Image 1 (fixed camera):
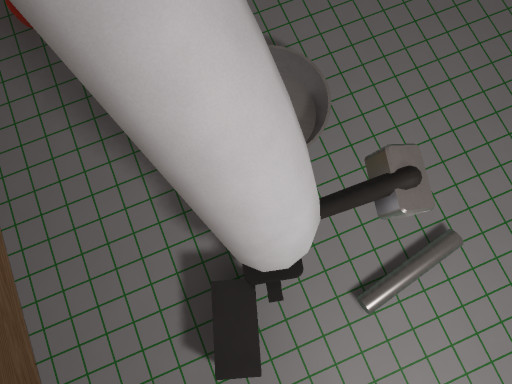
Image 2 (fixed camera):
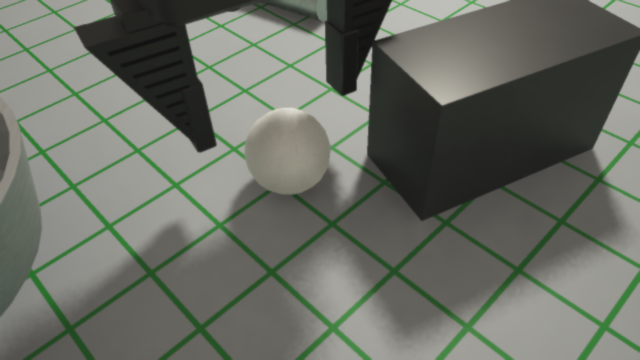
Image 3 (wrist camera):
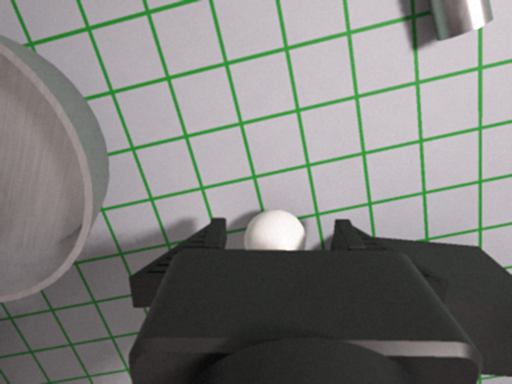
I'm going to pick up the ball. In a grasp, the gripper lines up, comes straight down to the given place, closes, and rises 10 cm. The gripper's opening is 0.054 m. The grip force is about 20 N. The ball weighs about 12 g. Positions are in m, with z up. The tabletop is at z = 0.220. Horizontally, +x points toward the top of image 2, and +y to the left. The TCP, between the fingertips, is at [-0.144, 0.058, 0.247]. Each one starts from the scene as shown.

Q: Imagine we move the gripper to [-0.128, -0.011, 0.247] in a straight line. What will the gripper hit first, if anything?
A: The ball

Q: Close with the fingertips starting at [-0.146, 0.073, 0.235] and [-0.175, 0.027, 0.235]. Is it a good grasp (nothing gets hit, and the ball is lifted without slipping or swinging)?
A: Yes.

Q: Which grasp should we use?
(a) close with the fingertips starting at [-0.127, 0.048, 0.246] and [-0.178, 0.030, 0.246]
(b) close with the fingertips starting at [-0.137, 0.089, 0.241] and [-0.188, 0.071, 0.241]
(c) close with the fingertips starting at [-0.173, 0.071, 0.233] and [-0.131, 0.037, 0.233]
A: (c)

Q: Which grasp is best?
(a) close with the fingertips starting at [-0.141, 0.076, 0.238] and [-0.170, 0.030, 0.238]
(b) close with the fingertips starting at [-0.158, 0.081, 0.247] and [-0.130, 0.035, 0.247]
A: (a)

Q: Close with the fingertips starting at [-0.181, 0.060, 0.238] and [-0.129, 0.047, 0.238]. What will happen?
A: It's held firmly, and lifts cleanly.

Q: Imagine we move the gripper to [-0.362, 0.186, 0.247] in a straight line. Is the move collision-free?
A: No.

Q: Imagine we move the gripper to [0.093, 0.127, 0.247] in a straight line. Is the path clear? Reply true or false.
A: true

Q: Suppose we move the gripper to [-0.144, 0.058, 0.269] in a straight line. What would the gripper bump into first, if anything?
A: Nothing
